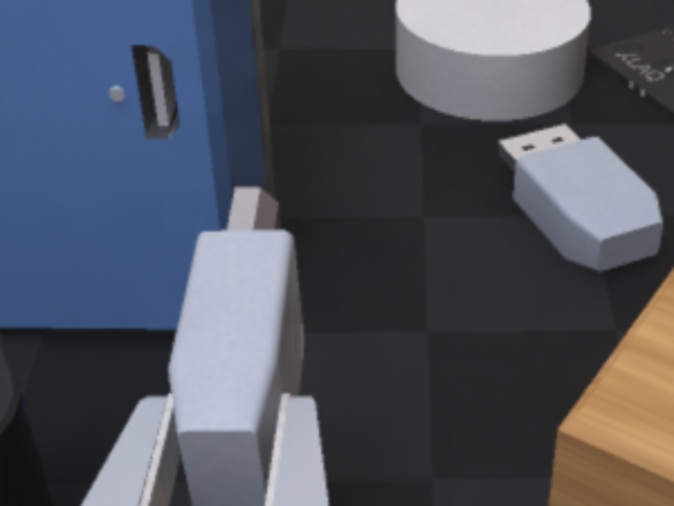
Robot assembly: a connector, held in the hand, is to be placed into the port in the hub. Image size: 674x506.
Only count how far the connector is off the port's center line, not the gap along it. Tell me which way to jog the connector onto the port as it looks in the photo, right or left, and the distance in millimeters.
Left, 16.4 millimeters

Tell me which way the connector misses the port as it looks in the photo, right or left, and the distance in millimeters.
Right, 16.4 millimeters

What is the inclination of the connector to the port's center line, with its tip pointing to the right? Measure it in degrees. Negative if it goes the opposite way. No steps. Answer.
-1.0

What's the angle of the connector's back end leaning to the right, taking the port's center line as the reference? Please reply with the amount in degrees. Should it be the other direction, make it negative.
1.0
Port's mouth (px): (157, 93)
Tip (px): (262, 235)
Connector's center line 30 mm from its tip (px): (229, 440)
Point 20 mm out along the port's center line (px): (126, 182)
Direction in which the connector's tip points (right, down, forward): [-0.01, -0.65, 0.76]
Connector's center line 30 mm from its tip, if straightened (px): (225, 434)
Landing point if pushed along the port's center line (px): (287, 97)
